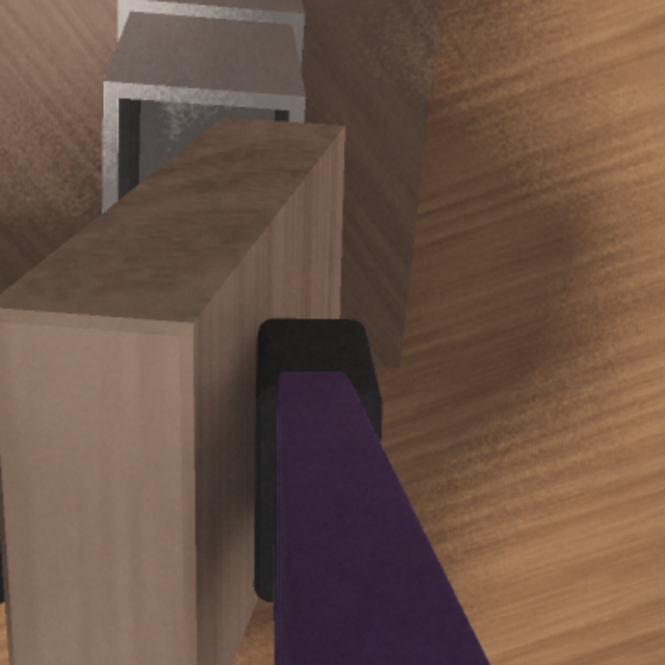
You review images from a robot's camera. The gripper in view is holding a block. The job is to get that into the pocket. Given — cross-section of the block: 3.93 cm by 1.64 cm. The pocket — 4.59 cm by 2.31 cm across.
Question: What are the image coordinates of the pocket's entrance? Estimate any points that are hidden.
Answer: [198, 261]
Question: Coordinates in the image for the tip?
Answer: [283, 261]
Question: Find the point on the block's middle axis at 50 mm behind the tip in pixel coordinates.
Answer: [194, 395]
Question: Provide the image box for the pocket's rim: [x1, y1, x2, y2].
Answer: [114, 97, 289, 407]
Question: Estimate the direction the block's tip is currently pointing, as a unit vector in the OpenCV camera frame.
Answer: [0.09, -0.35, 0.93]
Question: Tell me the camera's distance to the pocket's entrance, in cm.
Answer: 19.9 cm
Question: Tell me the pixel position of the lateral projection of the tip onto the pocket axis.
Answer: [197, 282]
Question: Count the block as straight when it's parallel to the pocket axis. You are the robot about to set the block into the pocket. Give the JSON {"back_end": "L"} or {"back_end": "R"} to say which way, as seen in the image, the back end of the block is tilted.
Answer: {"back_end": "L"}
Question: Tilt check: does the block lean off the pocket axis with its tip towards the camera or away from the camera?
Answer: Away
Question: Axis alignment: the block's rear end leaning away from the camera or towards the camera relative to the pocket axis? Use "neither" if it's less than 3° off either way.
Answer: Towards
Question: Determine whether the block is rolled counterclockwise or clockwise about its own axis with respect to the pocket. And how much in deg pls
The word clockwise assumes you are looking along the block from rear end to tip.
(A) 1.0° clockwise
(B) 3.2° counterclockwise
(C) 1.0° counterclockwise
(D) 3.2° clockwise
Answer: B
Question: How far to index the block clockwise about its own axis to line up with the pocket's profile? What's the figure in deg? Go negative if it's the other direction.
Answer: 3.2
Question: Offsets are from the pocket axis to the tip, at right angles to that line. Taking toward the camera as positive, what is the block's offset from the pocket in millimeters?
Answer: 3 mm
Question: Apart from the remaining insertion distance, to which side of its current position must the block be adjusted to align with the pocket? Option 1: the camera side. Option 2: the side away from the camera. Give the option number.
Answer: 2
